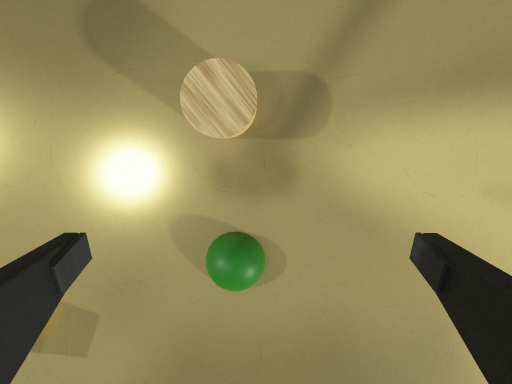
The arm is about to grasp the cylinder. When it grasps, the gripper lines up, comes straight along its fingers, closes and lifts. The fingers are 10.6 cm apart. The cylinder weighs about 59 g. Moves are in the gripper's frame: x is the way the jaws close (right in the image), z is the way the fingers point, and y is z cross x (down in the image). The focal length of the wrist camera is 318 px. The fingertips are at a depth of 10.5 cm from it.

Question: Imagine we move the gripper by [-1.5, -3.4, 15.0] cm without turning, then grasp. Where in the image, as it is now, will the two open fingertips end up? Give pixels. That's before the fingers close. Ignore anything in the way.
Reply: [157, 88] and [305, 88]

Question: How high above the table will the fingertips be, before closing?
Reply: 3.4 cm

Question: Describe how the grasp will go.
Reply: It's held firmly, and lifts cleanly.
